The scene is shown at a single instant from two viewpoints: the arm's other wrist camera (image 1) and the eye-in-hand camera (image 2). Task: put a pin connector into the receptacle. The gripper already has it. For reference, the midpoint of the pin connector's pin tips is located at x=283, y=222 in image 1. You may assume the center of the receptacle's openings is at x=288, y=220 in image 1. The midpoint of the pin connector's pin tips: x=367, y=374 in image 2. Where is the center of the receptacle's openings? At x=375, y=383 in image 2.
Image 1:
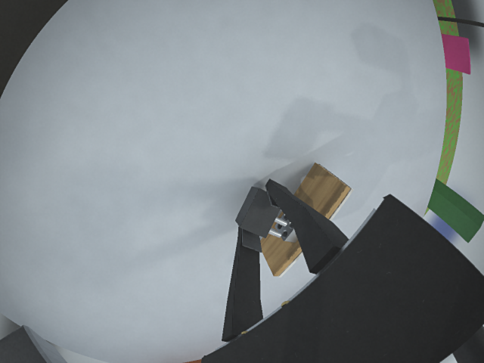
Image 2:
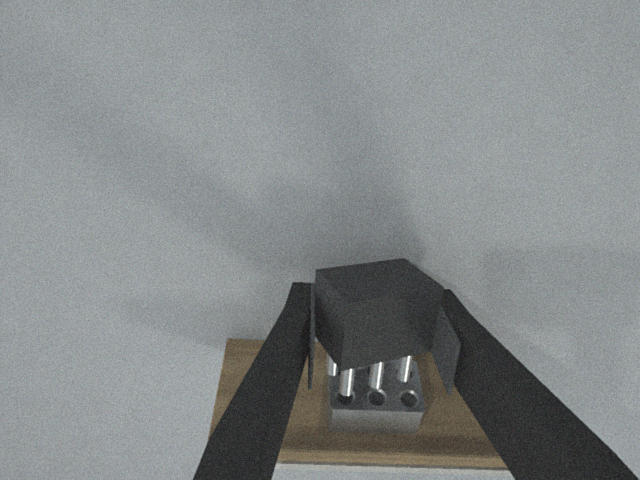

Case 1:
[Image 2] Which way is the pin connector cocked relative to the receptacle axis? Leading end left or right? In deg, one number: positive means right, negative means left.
4
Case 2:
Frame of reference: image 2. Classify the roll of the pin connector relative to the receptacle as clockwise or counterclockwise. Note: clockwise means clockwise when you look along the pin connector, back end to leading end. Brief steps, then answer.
Across its leading end, its midline runs from x=334, y=382 to x=397, y=367
Matched to the receptacle, that would run from x=331, y=373 to x=402, y=376
So it's rolled about 22° counterclockwise
Answer: Counterclockwise
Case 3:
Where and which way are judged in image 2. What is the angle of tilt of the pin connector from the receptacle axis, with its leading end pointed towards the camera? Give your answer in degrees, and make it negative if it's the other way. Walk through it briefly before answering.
If it were straight, the pin connector would be seen about 36° from end-on
It's seen about 53° from end-on
Its back end leans 53 - 36 = 17° away from the camera, so its leading end points towards the camera
Answer: 17
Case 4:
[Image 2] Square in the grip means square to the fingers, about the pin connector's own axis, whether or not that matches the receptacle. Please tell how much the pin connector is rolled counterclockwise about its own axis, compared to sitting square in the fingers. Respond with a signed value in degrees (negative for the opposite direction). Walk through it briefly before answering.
Across its leading end, its midline runs from x=334, y=382 to x=397, y=367
Square in the fingers, that would run from x=331, y=373 to x=402, y=376
So it's rolled about 22° counterclockwise
Answer: 22
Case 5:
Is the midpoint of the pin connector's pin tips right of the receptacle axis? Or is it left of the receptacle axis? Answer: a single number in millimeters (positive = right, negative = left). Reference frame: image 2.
-3.9
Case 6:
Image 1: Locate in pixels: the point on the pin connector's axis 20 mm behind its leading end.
x=265, y=214
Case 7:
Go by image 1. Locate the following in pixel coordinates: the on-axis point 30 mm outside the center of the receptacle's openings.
x=265, y=214
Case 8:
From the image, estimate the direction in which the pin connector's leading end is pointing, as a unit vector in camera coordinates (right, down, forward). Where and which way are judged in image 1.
[0.88, 0.44, 0.19]
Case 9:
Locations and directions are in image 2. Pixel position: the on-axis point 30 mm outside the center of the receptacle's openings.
x=387, y=332
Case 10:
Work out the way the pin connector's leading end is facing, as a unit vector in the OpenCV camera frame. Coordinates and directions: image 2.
[-0.06, 0.93, 0.37]
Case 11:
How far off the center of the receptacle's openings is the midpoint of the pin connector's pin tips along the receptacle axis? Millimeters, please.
4.7 mm
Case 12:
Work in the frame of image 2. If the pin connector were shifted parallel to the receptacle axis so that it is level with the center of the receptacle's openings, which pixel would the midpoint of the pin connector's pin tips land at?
x=365, y=382
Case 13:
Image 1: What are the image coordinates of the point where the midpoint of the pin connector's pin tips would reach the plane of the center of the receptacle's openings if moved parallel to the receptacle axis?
x=286, y=223
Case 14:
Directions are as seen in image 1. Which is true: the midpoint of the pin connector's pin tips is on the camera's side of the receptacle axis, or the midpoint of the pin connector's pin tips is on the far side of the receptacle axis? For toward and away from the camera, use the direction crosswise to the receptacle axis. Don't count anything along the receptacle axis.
Far side
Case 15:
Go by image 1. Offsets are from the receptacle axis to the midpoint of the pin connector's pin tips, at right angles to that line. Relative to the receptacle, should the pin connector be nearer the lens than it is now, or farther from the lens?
Nearer
